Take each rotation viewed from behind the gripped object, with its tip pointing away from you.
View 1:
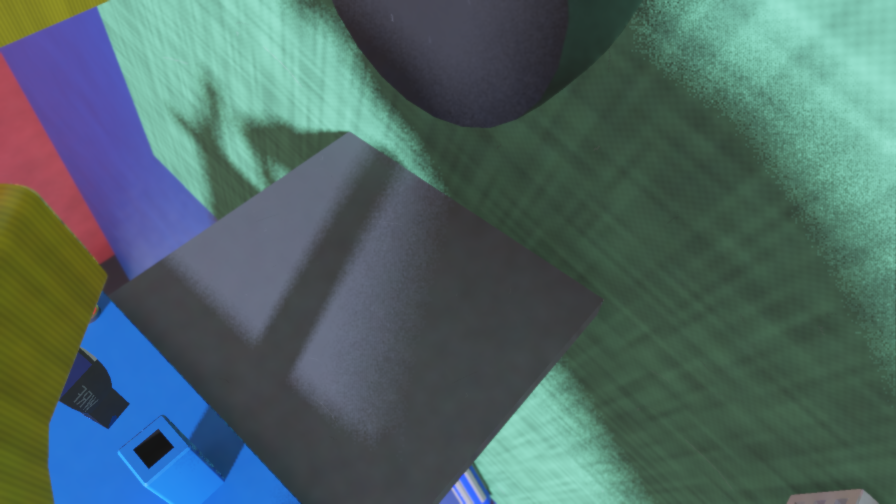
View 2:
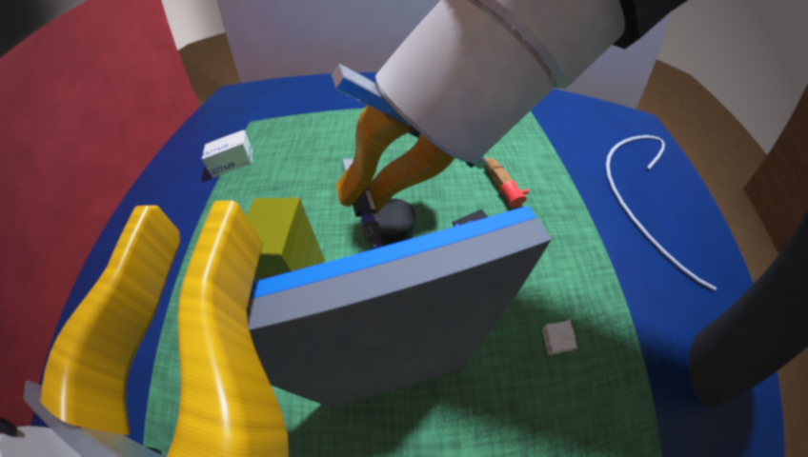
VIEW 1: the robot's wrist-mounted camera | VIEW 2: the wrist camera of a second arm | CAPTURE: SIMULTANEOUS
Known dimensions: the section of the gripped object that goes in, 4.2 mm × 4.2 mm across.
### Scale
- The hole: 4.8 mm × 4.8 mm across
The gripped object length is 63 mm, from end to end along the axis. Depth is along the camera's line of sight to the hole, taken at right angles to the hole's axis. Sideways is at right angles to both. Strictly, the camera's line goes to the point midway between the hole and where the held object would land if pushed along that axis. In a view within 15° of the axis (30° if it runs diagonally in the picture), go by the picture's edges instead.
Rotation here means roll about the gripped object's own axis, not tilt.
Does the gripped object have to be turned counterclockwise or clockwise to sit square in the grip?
counterclockwise
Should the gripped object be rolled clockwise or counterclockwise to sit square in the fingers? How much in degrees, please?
25.6° counterclockwise
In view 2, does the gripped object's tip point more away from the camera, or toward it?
toward
